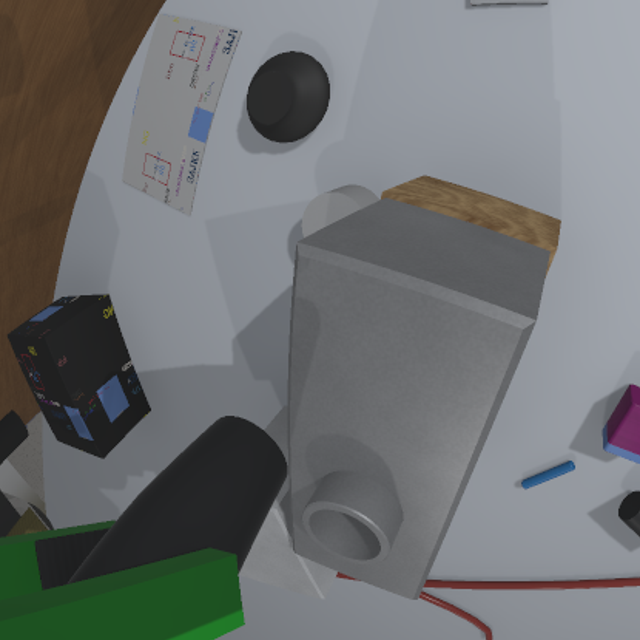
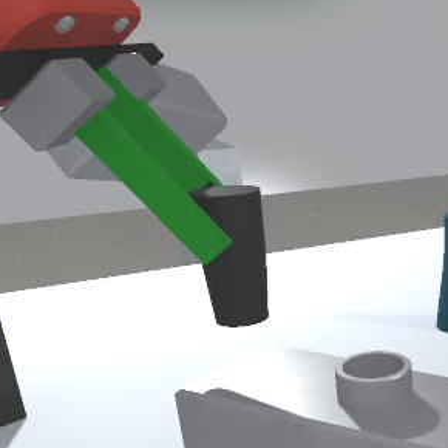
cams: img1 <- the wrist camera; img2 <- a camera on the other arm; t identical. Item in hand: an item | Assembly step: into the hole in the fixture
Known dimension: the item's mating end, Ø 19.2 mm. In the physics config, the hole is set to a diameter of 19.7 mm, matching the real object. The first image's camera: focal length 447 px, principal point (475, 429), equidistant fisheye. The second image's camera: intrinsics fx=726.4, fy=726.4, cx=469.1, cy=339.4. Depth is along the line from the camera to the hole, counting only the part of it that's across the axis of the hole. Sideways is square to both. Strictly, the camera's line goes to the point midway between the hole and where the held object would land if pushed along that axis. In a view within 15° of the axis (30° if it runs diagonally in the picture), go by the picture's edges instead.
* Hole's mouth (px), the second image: (373, 365)
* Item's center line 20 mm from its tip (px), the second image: (233, 256)
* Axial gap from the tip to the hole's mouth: 15.3 mm

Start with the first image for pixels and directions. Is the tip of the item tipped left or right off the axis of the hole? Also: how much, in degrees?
1° left
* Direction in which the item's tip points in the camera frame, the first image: [0.18, -0.61, 0.77]
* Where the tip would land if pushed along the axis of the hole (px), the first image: (290, 402)
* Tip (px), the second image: (242, 318)
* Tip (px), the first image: (248, 453)
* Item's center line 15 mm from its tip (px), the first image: (201, 516)
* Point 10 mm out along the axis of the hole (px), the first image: (328, 568)
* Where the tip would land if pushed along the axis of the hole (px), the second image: (248, 363)
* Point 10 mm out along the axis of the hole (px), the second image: (371, 336)

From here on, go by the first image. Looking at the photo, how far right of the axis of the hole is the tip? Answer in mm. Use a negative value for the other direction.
-25.7

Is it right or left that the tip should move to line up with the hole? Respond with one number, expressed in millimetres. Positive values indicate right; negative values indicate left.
25.7
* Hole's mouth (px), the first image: (344, 536)

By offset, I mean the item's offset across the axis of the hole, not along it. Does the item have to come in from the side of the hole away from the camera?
No

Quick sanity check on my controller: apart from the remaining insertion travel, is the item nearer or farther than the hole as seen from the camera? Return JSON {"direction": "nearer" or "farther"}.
{"direction": "nearer"}

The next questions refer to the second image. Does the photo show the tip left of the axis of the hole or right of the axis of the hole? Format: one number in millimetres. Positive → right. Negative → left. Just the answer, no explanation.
-38.7

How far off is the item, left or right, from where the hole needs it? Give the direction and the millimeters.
38.7 mm left
